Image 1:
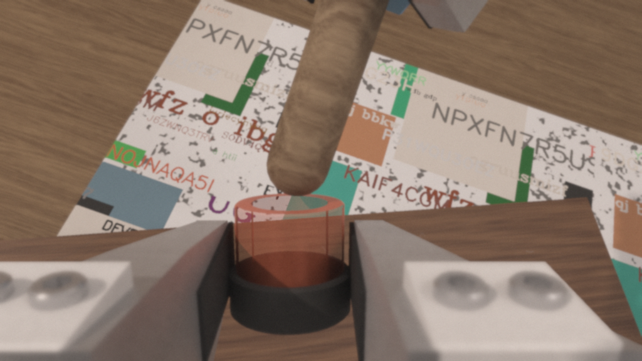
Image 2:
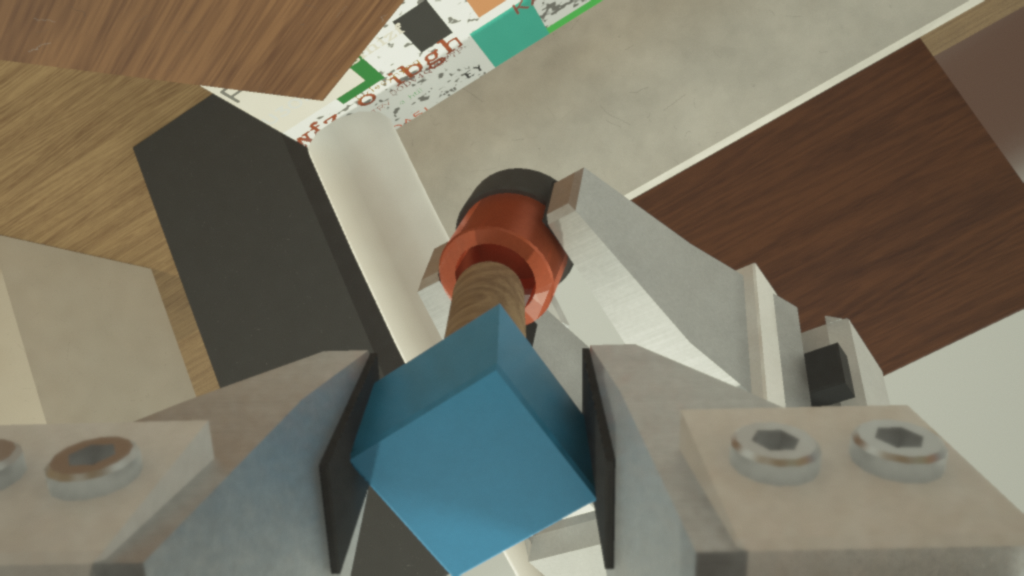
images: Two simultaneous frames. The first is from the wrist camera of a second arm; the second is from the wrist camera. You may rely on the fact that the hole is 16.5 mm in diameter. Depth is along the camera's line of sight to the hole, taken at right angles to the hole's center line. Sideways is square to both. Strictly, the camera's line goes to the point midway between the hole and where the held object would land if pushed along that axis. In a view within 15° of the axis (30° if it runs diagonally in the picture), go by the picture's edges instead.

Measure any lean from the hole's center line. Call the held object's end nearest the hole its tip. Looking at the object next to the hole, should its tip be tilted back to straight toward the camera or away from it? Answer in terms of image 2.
Its tip should be tilted back toward the camera.
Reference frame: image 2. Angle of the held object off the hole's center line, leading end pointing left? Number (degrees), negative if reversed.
+9
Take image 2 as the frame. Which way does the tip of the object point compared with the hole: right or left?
Left
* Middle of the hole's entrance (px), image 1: (289, 202)
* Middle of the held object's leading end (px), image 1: (287, 193)
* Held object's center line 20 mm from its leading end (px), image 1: (318, 104)
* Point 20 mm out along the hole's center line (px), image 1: (289, 108)
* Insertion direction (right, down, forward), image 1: [0.00, 0.99, 0.15]
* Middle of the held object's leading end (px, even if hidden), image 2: (489, 284)
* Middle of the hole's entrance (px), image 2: (495, 280)
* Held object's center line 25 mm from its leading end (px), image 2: (485, 340)
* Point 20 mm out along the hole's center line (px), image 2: (463, 340)
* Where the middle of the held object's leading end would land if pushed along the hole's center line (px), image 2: (492, 279)
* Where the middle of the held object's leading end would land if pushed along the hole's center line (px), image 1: (288, 202)
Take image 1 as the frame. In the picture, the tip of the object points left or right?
left
